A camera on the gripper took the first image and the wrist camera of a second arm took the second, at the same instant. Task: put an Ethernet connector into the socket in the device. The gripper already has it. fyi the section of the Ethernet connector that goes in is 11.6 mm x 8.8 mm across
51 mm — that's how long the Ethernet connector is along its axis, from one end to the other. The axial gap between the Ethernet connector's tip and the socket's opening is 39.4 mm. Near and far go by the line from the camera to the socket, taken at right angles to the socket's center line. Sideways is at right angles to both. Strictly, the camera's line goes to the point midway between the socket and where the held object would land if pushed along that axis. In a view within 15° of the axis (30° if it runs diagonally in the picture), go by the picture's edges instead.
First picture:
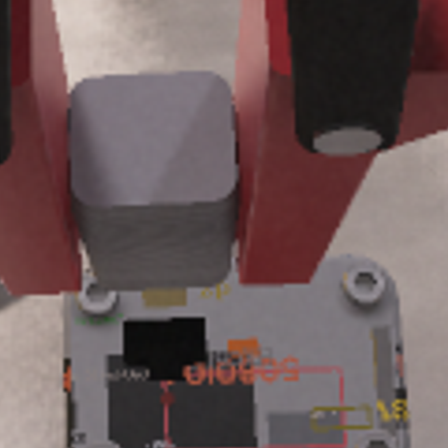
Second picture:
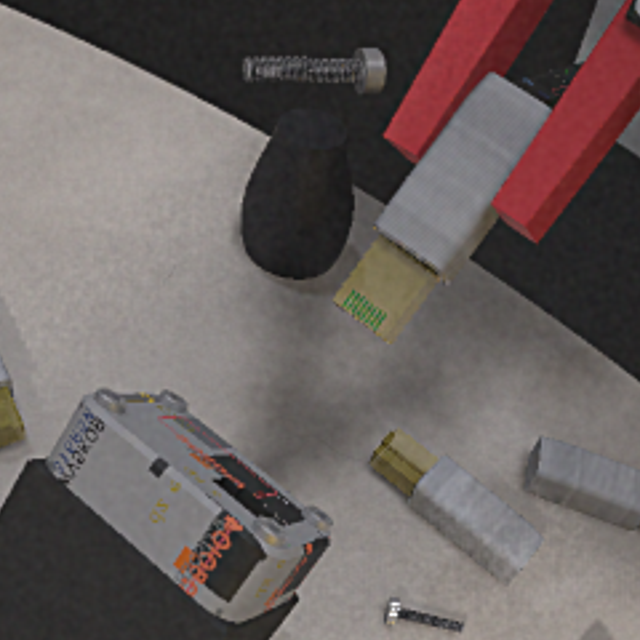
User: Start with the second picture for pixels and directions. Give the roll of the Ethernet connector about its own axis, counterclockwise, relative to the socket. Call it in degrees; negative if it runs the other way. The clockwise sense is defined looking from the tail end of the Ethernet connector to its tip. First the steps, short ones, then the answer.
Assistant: Across its tip, its midline runs from (336, 304) to (387, 342)
Matched to the socket, that would run from (336, 304) to (387, 342)
So it's rolled about 0°
So: 0
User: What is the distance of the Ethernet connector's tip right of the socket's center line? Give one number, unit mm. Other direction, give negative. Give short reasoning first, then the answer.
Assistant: Tip at (361, 323), socket at (243, 498)
Gap along the axis ≈ 39.4 mm
Pushed straight in, it lands at (243, 497)
Its miss has a component of 0.6 px left
Scale that way ≈ 5.36 px/mm
Offset = 0.6 / 5.36 = 0.1 mm
So: -0.1
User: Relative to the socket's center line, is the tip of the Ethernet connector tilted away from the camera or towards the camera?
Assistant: Towards
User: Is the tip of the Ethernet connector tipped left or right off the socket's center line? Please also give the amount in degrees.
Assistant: Left, 2°
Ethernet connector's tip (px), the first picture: (163, 262)
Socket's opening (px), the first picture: (164, 342)
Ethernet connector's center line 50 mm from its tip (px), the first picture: (152, 139)
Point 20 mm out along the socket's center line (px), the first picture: (163, 305)
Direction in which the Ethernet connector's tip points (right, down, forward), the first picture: [0.03, 0.07, 1.00]
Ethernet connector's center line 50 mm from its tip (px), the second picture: (521, 104)
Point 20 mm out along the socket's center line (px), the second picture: (302, 411)
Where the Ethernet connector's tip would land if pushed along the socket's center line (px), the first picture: (166, 343)
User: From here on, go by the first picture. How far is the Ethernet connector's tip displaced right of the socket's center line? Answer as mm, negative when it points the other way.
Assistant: 0.2
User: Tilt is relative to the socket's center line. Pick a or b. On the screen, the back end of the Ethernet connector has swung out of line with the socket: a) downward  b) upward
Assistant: a
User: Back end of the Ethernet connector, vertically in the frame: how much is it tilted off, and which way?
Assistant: 6°, down
